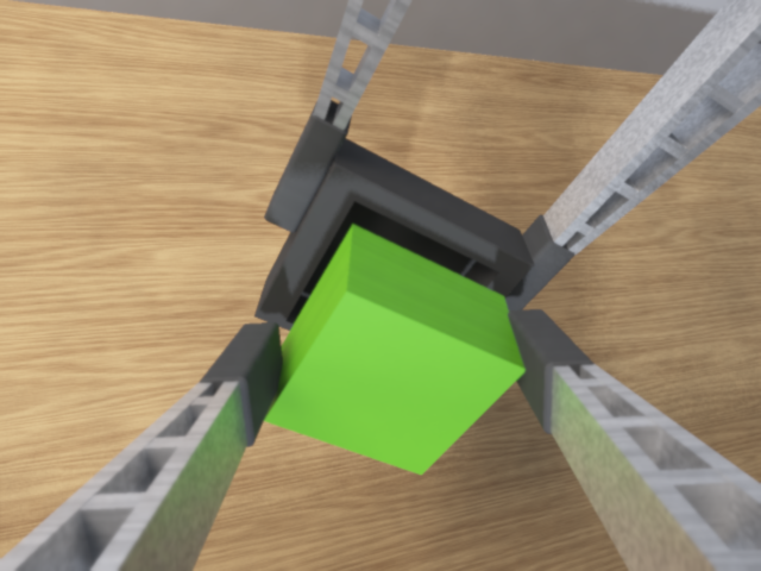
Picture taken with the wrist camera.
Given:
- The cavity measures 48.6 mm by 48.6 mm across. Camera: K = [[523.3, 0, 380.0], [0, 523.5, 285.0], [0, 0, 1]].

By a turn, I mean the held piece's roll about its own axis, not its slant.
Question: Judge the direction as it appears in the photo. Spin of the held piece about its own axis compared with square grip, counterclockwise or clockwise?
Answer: clockwise

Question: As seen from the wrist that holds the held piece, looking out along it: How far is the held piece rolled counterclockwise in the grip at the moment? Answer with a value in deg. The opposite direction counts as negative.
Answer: -32
